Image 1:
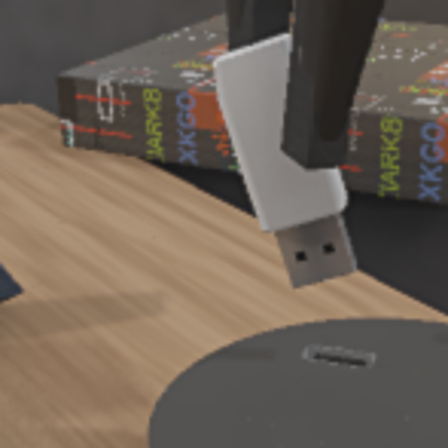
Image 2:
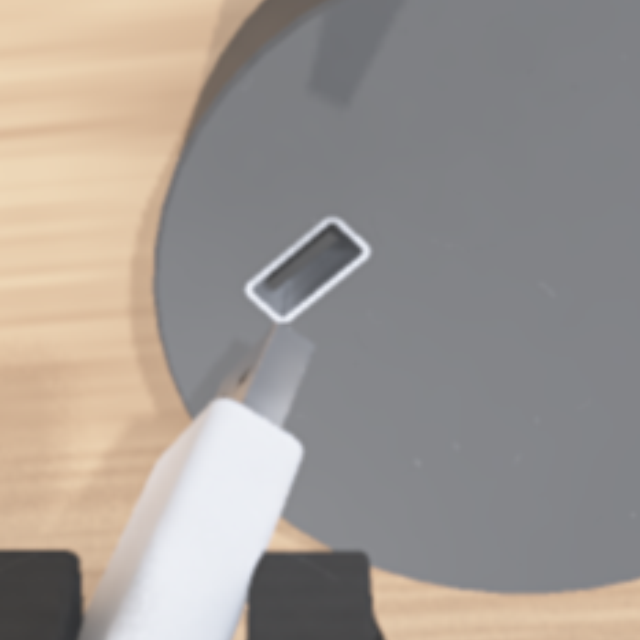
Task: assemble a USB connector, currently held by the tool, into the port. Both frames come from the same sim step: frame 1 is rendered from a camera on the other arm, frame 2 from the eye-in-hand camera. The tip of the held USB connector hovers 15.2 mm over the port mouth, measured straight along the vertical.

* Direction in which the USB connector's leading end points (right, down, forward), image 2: [0.28, -0.62, 0.73]
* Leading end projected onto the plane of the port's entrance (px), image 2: [281, 282]
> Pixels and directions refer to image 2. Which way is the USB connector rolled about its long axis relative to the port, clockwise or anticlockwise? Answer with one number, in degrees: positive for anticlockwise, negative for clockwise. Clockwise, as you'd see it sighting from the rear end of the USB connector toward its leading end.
13
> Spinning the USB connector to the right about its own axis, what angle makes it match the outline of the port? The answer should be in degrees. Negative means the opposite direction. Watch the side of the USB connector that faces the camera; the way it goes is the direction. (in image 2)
13
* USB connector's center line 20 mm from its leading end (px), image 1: [291, 173]
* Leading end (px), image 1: [325, 277]
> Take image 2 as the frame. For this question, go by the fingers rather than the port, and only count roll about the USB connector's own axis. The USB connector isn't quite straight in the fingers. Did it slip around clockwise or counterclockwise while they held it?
It slipped around clockwise, 29 degrees.
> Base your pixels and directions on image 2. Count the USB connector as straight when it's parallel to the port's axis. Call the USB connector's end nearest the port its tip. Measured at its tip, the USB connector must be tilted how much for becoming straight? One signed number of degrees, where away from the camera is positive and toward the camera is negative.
+15°
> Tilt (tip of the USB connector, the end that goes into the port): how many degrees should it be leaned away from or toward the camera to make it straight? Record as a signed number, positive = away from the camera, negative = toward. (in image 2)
15°
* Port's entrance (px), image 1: [338, 356]
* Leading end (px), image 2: [268, 361]
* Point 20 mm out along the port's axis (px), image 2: [293, 377]
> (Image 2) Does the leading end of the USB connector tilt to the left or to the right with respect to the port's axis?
Right
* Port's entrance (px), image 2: [307, 270]
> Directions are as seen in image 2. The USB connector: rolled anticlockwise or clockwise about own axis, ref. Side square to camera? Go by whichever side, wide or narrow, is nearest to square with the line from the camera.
Clockwise
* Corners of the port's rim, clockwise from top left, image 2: [248, 289], [332, 219], [367, 251], [282, 320]
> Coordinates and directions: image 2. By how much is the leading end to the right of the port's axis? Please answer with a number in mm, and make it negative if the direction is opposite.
-2.5
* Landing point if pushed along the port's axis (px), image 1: [324, 352]
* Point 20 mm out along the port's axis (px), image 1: [340, 256]
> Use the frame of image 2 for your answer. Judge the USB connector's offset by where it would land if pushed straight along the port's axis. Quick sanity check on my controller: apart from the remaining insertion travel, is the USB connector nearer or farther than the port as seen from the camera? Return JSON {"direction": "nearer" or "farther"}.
{"direction": "farther"}
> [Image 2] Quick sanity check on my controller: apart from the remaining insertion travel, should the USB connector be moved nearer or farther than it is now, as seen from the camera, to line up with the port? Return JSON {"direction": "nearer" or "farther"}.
{"direction": "nearer"}
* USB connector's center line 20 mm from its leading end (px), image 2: [199, 523]
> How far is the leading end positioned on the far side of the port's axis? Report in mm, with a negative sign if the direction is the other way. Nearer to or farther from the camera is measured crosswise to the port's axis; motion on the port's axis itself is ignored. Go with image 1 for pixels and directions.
1.6
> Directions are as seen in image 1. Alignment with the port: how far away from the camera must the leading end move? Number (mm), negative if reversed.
-1.6
